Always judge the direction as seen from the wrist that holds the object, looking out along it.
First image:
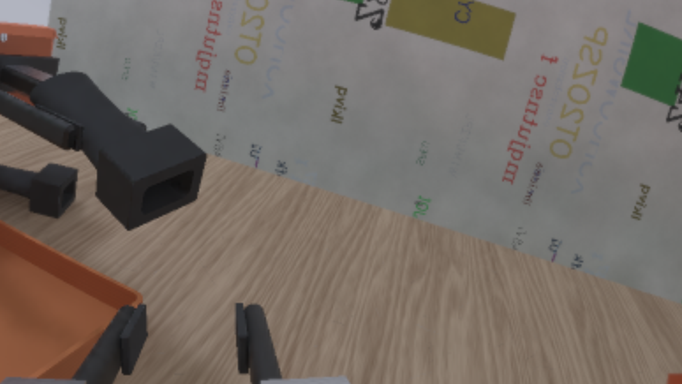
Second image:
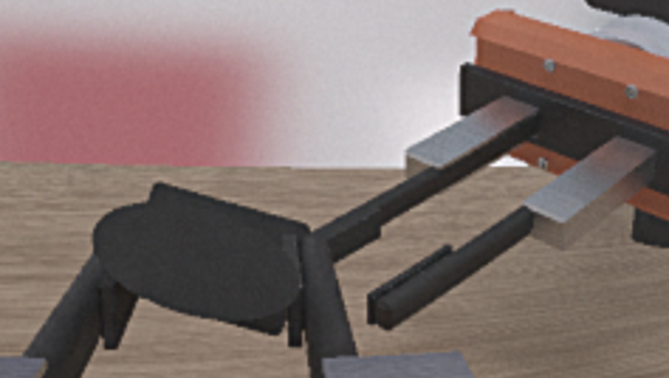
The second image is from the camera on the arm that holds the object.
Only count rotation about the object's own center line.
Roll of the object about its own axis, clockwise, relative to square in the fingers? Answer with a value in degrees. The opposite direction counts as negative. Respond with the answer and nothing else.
17
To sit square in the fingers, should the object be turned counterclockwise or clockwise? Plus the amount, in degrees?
Counterclockwise, 17°
